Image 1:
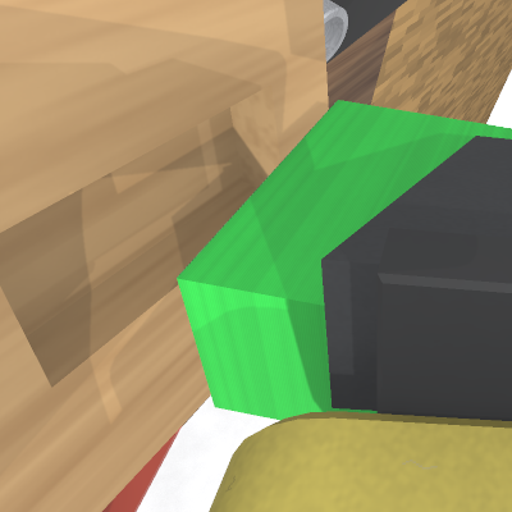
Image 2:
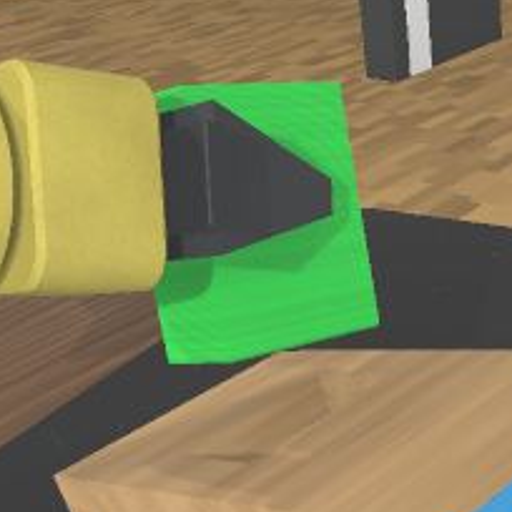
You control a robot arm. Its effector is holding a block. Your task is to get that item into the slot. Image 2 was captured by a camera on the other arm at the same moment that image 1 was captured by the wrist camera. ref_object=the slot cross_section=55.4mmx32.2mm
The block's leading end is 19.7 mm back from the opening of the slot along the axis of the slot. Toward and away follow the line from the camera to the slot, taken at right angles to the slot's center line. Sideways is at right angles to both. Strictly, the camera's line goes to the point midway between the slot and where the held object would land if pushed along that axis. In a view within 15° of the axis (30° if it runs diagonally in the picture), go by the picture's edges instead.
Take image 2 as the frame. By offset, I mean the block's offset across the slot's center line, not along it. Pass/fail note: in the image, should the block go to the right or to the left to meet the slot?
To the left
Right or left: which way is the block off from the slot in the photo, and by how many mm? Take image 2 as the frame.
Right, 4.5 mm
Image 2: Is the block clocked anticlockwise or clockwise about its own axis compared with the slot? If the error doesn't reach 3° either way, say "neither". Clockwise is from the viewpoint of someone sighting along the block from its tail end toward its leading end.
neither
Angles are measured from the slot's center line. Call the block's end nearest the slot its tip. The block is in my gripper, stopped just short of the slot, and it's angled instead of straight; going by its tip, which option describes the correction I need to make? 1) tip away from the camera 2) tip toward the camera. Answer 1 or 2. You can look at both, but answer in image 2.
1
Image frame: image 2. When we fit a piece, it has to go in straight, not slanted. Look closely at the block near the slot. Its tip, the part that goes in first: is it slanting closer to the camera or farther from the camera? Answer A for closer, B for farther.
A
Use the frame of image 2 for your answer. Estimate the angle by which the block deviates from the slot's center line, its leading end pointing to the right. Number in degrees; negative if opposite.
-9
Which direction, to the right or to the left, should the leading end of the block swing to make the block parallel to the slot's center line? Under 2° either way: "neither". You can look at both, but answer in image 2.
Right
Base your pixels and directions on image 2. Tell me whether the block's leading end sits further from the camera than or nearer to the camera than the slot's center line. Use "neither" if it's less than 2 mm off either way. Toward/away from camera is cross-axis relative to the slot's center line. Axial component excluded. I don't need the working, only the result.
Further
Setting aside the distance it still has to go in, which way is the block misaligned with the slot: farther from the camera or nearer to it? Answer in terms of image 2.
Farther
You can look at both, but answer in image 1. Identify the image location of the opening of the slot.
[177, 214]
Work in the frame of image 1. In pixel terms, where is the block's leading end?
[282, 230]
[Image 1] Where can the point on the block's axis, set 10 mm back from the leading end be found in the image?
[332, 239]
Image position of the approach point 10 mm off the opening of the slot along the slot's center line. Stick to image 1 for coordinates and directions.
[219, 231]
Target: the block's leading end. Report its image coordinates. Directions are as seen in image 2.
[277, 344]
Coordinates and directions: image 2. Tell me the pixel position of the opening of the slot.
[286, 414]
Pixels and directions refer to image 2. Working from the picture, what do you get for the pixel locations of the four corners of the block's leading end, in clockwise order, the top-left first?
[172, 364], [314, 329], [377, 326], [233, 362]
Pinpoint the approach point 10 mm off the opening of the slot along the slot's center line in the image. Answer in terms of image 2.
[274, 383]
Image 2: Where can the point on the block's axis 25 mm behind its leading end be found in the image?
[261, 257]
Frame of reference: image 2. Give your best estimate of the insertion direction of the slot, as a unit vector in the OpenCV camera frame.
[0.27, 0.90, 0.36]
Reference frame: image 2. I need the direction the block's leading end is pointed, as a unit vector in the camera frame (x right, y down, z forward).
[0.15, 0.97, 0.19]
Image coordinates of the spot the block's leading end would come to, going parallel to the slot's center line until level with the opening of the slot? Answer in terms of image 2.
[299, 406]
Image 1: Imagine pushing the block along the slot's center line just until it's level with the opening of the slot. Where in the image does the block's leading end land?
[200, 198]
